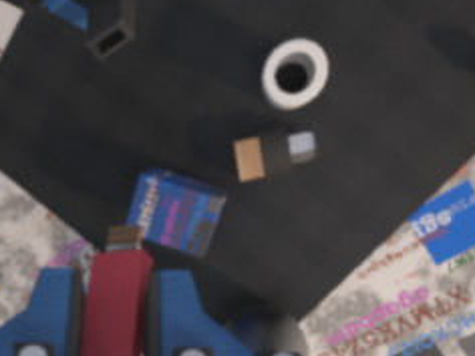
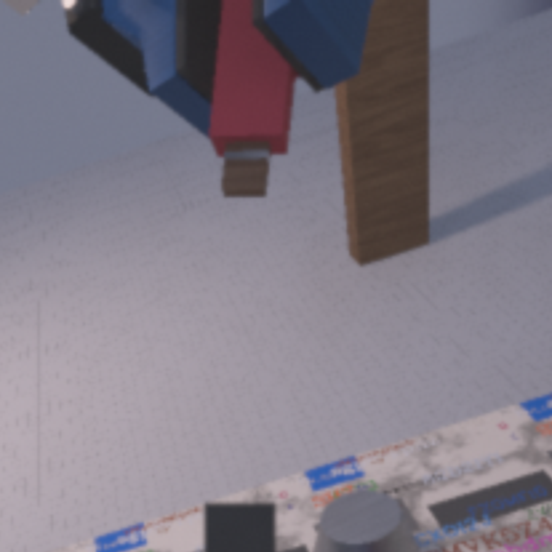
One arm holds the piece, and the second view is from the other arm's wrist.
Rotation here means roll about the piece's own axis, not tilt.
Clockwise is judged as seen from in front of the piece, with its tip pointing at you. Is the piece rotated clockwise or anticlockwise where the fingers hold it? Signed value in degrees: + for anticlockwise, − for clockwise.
-25
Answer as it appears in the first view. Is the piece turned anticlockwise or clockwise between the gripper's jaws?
anticlockwise
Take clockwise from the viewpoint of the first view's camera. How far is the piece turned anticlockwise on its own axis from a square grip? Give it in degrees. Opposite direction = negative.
25
